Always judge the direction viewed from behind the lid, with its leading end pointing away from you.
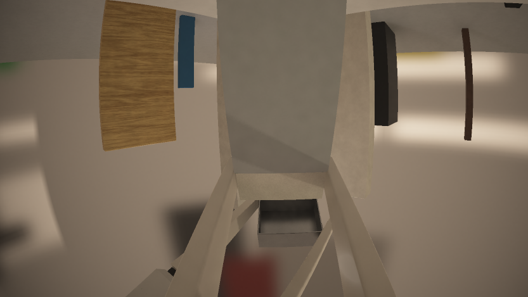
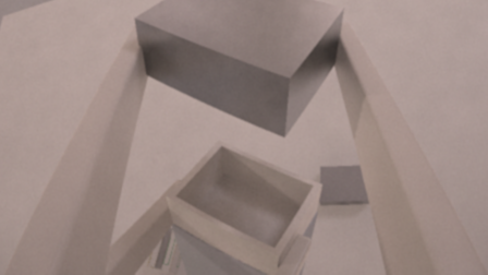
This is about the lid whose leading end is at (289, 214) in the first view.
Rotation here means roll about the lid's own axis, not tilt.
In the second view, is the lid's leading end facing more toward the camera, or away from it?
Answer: Away
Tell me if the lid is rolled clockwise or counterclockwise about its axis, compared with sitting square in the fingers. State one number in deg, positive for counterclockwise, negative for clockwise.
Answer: -32
